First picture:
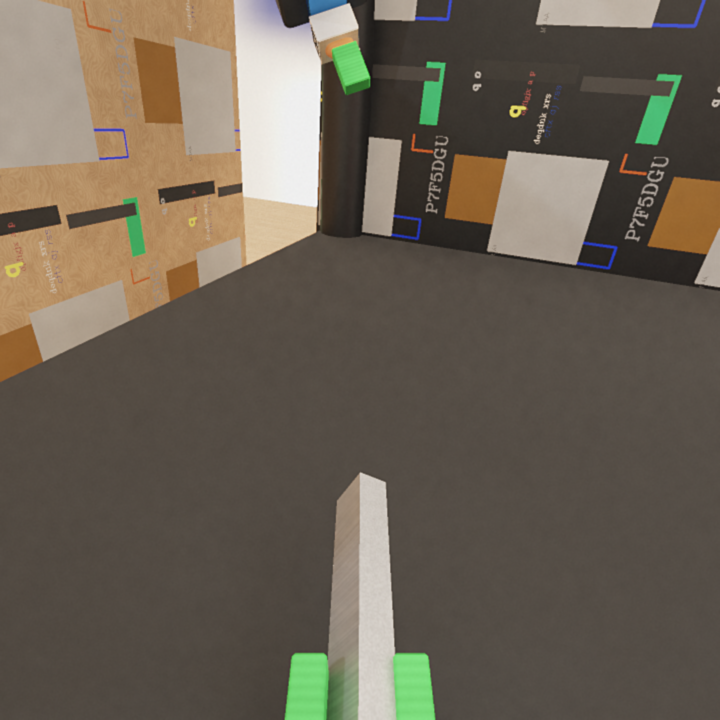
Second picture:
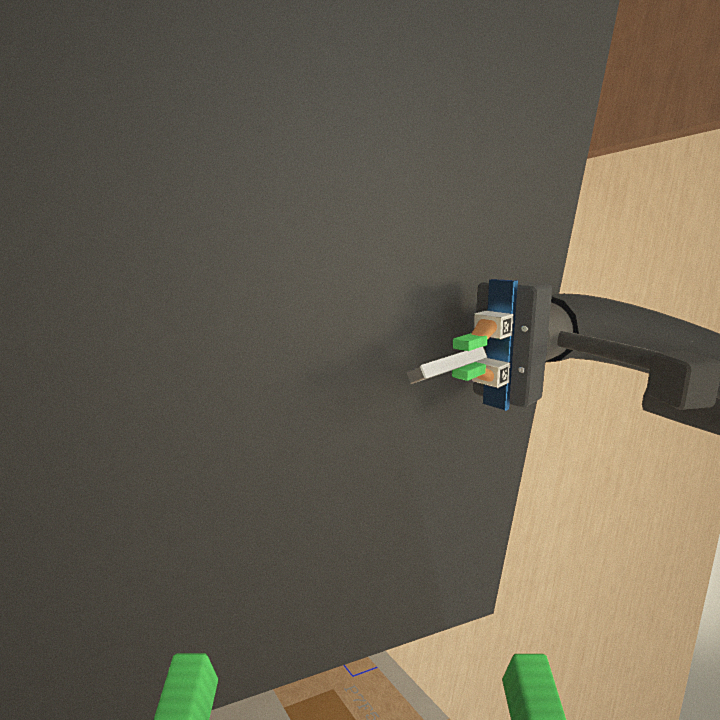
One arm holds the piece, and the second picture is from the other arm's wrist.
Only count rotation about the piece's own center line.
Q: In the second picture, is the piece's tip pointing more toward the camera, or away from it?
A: Toward
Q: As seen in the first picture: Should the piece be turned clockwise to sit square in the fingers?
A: No
